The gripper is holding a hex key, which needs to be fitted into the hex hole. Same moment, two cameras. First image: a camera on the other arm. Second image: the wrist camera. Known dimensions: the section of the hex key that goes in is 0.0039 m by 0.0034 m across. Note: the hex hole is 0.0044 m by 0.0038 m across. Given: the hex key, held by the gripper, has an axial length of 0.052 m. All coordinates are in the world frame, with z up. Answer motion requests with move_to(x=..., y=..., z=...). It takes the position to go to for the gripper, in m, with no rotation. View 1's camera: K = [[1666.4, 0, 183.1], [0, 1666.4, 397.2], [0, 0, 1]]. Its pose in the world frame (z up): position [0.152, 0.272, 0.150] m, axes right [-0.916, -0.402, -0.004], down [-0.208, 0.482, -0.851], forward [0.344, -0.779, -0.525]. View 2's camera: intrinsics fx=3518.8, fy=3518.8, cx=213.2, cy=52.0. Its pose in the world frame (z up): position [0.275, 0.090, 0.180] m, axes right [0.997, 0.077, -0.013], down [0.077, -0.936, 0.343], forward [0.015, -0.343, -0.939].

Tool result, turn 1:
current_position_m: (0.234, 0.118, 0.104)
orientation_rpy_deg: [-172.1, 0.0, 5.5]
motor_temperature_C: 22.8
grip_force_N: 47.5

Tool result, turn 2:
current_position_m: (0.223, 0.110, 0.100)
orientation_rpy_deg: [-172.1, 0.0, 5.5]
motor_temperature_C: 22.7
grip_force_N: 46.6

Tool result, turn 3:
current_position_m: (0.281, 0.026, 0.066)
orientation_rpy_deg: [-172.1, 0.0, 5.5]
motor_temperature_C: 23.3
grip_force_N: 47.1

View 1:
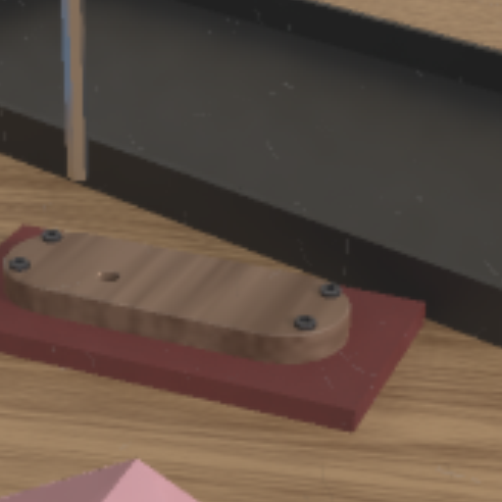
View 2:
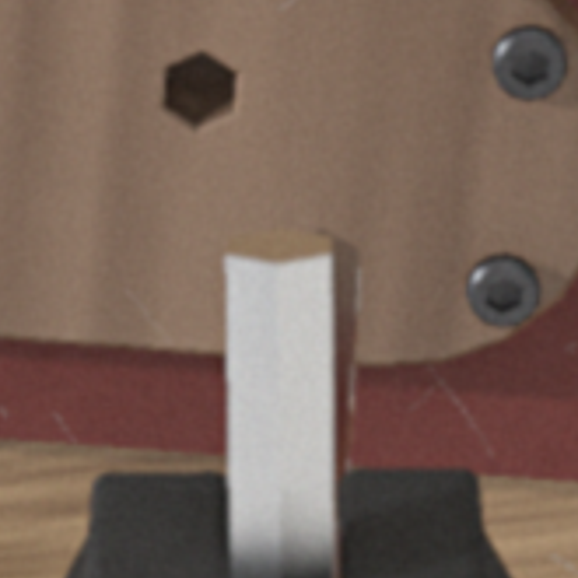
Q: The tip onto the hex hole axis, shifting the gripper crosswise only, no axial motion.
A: move_to(x=0.275, y=0.028, z=0.066)

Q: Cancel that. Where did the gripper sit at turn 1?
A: (0.234, 0.118, 0.104)
